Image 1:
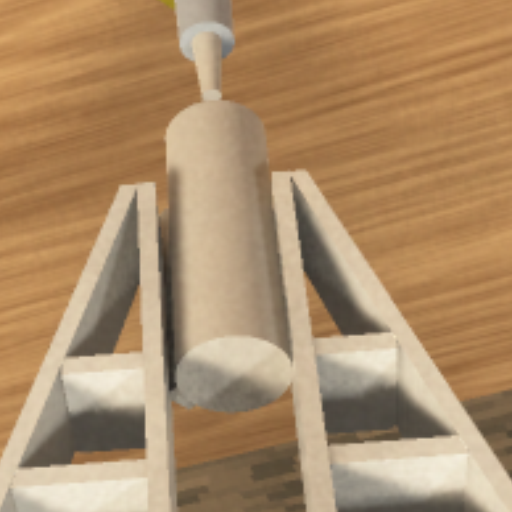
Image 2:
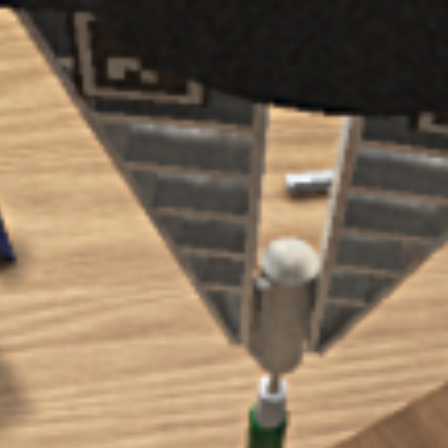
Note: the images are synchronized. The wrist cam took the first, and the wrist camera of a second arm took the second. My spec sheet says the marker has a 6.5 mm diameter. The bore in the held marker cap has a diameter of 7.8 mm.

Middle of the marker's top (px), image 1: (211, 96)
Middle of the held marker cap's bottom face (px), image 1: (215, 135)
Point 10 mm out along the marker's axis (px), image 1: (218, 165)
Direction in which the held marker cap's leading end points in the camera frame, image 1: [-0.02, -0.62, 0.78]
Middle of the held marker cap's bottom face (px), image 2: (278, 353)
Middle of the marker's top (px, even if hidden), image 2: (276, 368)
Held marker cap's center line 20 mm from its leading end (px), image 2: (285, 295)
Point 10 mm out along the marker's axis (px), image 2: (279, 343)
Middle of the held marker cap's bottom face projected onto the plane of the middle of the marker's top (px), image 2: (276, 368)
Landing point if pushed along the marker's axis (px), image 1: (211, 95)
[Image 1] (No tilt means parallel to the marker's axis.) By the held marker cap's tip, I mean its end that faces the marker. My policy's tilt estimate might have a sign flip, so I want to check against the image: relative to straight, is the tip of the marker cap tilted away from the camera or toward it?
The tip is tilted away from the camera.
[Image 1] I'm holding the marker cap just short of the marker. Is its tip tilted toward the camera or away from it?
Away from the camera.
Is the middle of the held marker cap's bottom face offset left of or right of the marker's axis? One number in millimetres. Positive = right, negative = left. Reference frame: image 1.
0
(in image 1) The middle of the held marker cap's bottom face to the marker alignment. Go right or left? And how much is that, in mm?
0 mm
